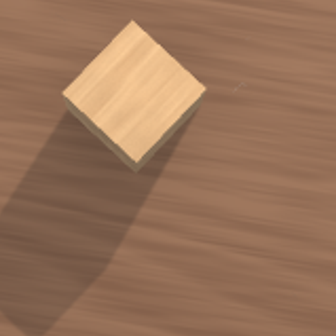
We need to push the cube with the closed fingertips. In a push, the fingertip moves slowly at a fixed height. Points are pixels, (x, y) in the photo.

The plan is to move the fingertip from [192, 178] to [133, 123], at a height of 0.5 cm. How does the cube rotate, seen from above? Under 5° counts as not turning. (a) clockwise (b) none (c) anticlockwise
a
